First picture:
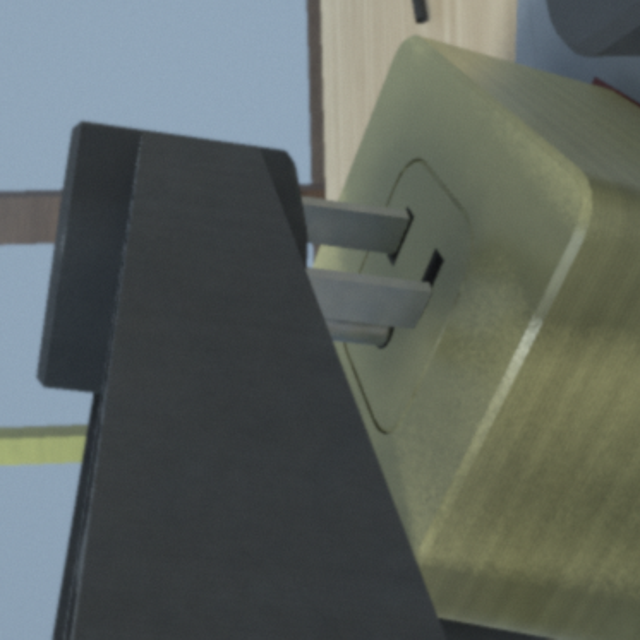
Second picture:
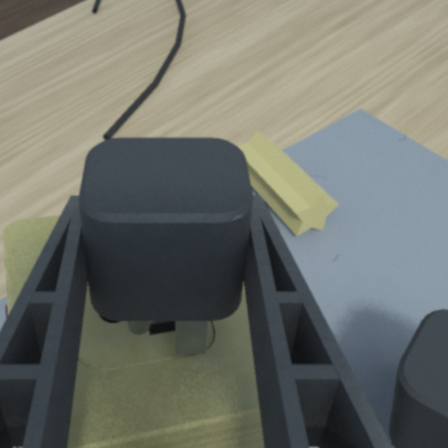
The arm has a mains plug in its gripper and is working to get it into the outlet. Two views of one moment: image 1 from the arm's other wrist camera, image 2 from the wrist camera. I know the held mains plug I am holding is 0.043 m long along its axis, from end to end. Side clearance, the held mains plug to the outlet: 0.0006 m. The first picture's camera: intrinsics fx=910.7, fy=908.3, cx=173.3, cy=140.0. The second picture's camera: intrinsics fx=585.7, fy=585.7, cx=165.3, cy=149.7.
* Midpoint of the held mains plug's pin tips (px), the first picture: [399, 297]
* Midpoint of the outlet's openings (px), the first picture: [399, 289]
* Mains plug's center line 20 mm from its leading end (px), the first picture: [244, 277]
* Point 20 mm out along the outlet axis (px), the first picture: [262, 256]
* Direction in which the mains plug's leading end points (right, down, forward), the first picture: [0.98, 0.14, 0.10]
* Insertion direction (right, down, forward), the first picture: [0.96, 0.25, 0.14]
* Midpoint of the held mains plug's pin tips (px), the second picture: [165, 327]
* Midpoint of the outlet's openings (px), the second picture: [137, 307]
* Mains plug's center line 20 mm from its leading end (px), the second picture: [165, 264]
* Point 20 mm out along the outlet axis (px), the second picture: [144, 246]
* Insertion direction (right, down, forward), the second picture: [-0.11, 0.82, 0.57]
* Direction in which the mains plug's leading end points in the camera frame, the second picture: [0.00, 0.80, 0.59]
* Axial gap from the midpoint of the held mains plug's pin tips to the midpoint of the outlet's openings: 5 mm
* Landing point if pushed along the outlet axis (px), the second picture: [163, 340]
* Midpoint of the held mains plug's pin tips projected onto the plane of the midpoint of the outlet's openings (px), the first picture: [432, 304]

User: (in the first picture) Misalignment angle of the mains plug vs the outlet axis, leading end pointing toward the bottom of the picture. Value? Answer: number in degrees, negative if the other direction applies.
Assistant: -6

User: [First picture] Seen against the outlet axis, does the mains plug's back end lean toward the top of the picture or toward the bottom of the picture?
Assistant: Down

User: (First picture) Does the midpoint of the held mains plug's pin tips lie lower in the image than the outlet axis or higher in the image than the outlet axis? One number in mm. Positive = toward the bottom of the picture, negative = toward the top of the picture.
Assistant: 1

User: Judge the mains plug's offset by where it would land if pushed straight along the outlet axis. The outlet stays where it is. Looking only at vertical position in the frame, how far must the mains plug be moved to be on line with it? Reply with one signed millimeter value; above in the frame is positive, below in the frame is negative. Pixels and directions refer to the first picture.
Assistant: +1 mm

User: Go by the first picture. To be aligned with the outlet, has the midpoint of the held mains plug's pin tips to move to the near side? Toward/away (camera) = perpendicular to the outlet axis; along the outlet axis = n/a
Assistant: No

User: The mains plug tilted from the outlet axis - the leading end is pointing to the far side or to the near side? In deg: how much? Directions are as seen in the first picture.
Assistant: 3° to the near side

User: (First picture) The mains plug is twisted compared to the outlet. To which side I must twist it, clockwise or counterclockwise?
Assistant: Counterclockwise

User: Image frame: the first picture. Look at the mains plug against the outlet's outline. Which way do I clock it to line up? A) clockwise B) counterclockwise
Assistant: B

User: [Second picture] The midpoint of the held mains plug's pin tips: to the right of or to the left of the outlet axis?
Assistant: Right

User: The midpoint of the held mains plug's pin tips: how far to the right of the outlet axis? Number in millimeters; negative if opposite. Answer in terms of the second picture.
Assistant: 7

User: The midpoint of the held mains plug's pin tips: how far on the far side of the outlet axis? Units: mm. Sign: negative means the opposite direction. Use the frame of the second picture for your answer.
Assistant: -8

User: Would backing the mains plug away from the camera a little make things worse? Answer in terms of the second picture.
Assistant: No
